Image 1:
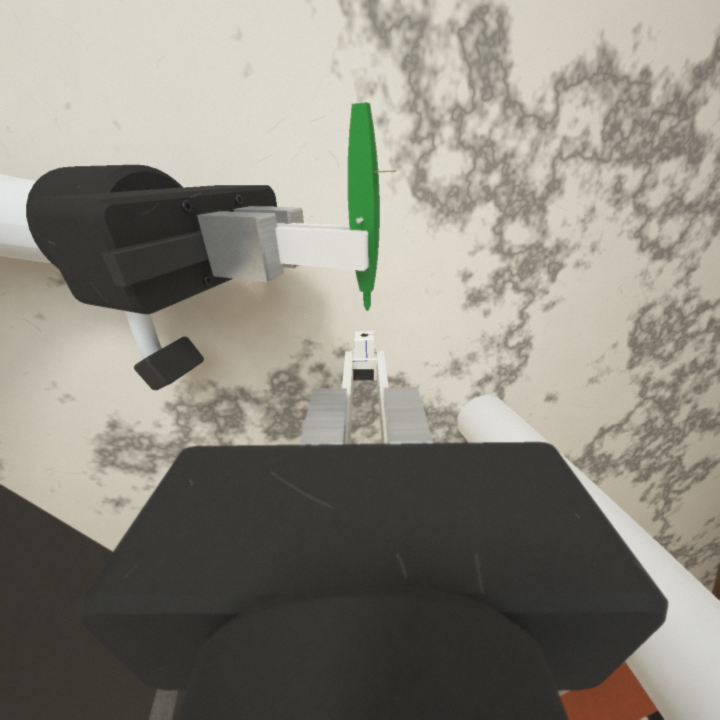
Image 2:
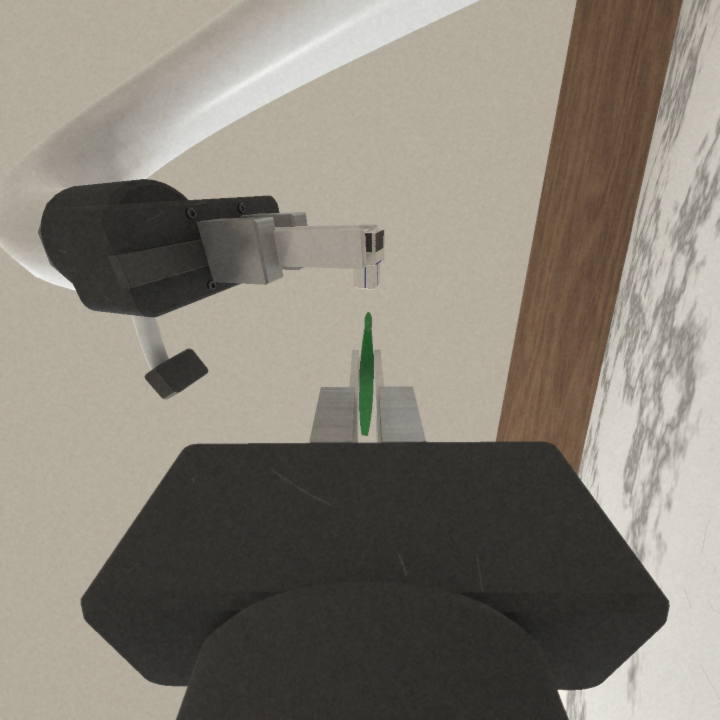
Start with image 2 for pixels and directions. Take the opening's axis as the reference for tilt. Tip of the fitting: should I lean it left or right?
Left.

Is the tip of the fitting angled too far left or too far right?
Too far right

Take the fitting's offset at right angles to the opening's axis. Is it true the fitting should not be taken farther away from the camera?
Yes
